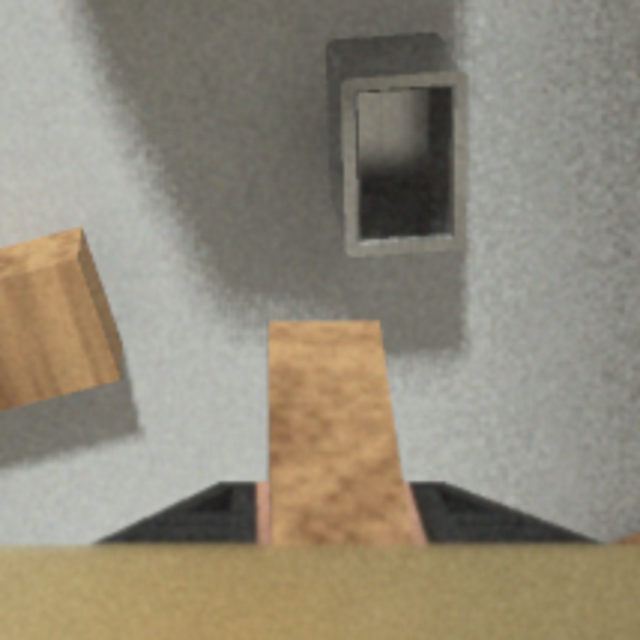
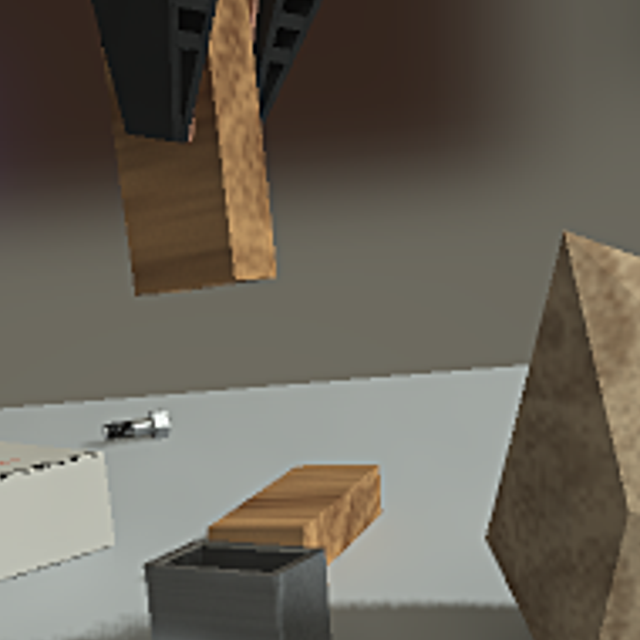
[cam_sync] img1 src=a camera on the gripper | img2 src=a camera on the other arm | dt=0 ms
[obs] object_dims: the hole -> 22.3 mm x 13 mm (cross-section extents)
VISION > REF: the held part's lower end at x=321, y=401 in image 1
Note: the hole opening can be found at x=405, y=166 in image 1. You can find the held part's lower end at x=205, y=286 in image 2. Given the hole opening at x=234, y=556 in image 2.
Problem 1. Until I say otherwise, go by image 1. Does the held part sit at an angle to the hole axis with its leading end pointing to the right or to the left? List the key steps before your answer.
Leading end at x=321, y=401
20 mm back along its center line: x=329, y=509
If it were straight, that would be at x=341, y=497
The difference has a component of 15.0 px to the left
At about 9.57 px/mm, that's 15.0 / 9.57 = 1.6 mm
Its tail end leans asin(1.6 / 20) = 5° that way, so its leading end points to the right
=> Right
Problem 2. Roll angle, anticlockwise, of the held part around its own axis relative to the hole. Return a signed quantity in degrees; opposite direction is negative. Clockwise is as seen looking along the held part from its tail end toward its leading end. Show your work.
Across its leading end, its midline runs from x=267, y=401 to x=375, y=401
Matched to the hole, that would run from x=268, y=403 to x=375, y=398
So it's rolled about 3° clockwise
=> -3
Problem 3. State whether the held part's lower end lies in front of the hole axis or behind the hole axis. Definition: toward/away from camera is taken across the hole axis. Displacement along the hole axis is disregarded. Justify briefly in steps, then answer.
Image 1: leading end at x=321, y=401, hole at x=405, y=166
Image 2: leading end at x=205, y=286, hole at x=234, y=556
Let g be the gap along the axis, d the offset away from image 1's camera, and s the offset to the right in image 1
s ≈ -19.3 mm
In image 1 it looks 20.9 mm out along the axis: 0.38 g + 0.92 d + 0.12 s = 20.9
In image 2 it looks 47.2 mm out along the axis: 0.97 g + 0.08 d - 0.24 s = 47.2
Solving: g = 43.3 mm, d = 7.4 mm
=> Behind
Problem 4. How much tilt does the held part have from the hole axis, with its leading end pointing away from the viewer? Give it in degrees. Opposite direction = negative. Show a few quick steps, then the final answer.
If it were straight, the held part would be seen about 31° from end-on
It's seen about 35° from end-on
Its tail end leans 35 - 31 = 4° away from the viewer, so its leading end points toward the viewer
=> -4
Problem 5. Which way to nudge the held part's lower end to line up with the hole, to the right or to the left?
Right
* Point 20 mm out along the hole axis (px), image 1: x=429, y=220
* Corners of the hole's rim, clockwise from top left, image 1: x=358, y=94, x=451, y=88, x=450, y=235, x=361, y=241
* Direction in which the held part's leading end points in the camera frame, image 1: [0.00, -0.50, 0.87]
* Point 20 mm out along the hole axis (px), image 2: x=223, y=440
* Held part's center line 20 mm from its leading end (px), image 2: x=190, y=164
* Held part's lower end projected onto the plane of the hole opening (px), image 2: x=228, y=529
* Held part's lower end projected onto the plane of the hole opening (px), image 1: x=291, y=251
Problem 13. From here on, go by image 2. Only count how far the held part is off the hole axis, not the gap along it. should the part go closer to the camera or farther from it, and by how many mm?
closer to the camera, 20.5 mm
